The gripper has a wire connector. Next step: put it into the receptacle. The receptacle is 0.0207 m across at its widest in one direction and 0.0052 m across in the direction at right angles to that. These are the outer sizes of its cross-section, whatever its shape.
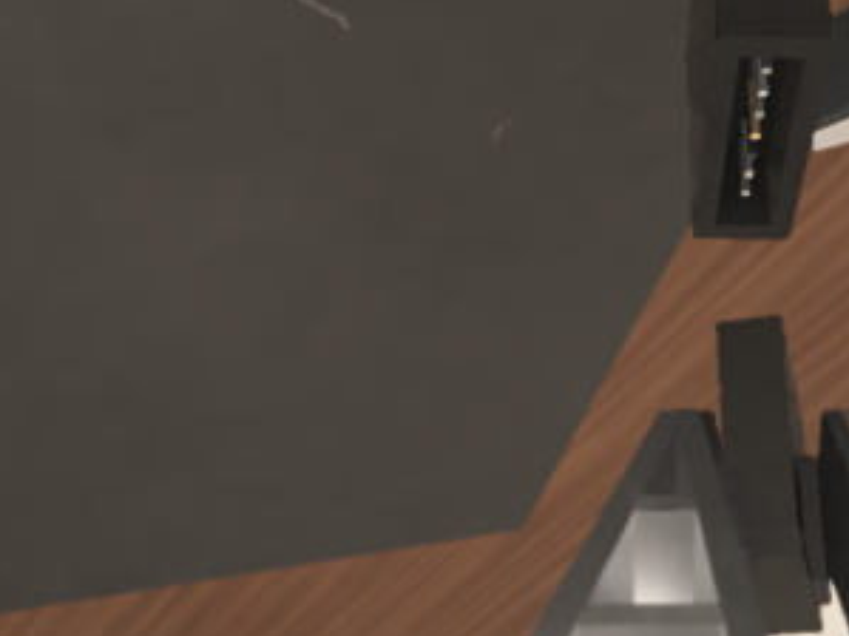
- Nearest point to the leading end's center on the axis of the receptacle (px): [769, 336]
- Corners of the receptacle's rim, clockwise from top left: [739, 57], [805, 58], [770, 225], [715, 225]
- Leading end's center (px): [763, 375]
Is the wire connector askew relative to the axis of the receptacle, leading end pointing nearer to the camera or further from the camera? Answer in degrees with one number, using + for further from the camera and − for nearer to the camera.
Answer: -6
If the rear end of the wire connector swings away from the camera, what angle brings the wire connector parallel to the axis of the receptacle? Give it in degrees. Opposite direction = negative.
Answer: -6
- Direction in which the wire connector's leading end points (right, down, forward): [-0.02, -0.93, 0.37]
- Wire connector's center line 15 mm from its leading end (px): [774, 545]
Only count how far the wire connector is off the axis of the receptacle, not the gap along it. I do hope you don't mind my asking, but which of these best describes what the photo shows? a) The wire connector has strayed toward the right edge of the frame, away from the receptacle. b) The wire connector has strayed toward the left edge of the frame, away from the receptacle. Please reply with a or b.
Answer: b
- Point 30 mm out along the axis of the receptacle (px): [777, 454]
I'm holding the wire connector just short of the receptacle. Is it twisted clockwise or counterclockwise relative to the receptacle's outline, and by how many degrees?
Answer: Counterclockwise, 14 degrees.
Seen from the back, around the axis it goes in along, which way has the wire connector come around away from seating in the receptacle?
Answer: Counterclockwise
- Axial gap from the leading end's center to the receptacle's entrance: 19.4 mm
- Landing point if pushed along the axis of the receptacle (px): [751, 193]
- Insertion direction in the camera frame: [0.00, -0.89, 0.46]
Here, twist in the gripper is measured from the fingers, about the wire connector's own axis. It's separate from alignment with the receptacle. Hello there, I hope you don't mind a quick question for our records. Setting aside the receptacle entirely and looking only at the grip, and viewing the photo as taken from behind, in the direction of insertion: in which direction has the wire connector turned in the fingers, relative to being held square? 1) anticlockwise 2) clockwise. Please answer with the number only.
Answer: 1
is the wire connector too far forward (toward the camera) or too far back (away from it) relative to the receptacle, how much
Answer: too far back, 5.7 mm
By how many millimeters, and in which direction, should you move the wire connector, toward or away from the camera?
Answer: 5.7 mm toward the camera
